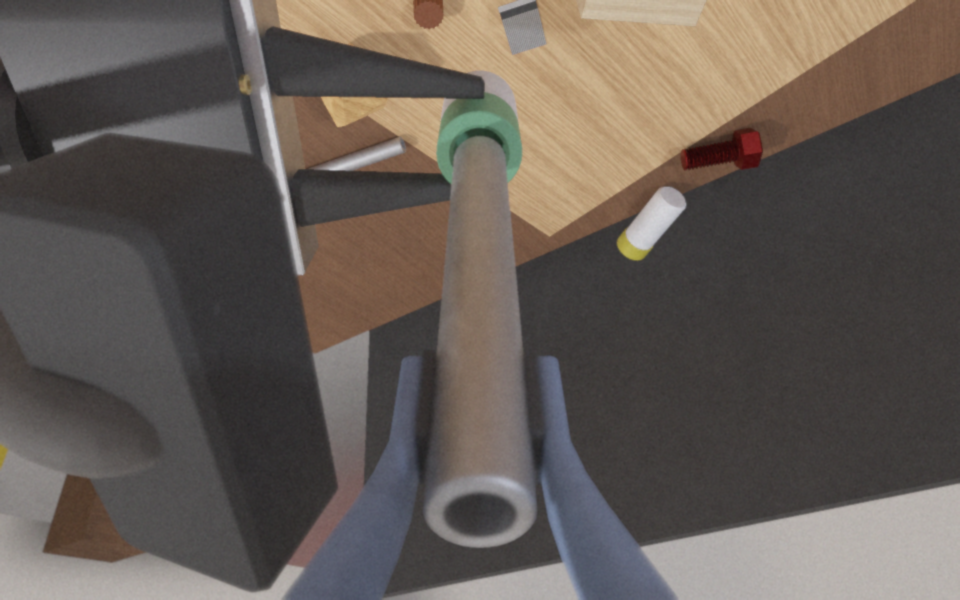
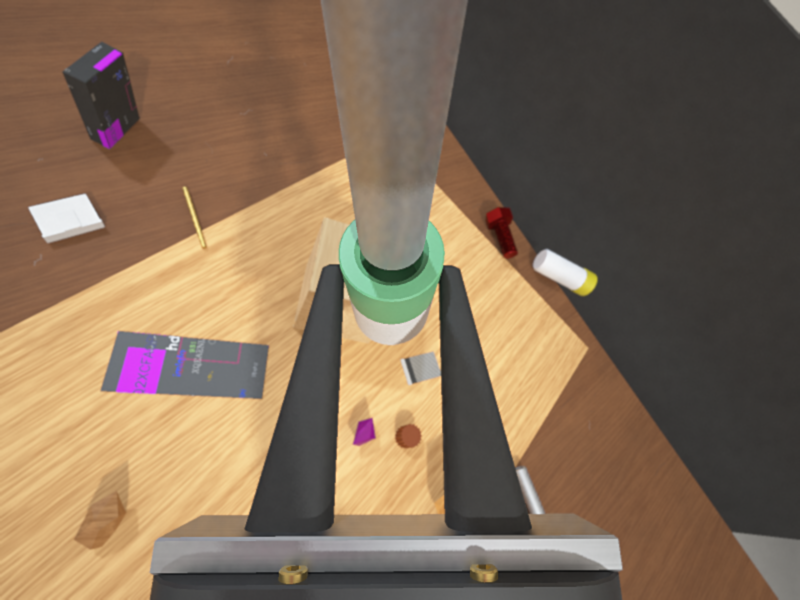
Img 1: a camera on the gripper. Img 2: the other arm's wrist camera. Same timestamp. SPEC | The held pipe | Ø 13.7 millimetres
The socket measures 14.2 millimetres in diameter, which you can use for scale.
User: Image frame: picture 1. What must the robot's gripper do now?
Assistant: It's lined up and straight, so push it straight in.
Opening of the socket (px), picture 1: (479, 154)
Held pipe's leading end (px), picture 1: (479, 161)
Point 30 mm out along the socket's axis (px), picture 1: (479, 204)
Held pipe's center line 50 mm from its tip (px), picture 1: (479, 260)
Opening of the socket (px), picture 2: (391, 250)
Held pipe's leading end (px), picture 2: (391, 240)
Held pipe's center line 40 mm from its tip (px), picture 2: (393, 63)
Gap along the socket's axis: 4.7 mm
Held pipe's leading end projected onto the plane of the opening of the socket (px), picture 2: (391, 250)
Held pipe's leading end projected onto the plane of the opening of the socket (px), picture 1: (479, 154)
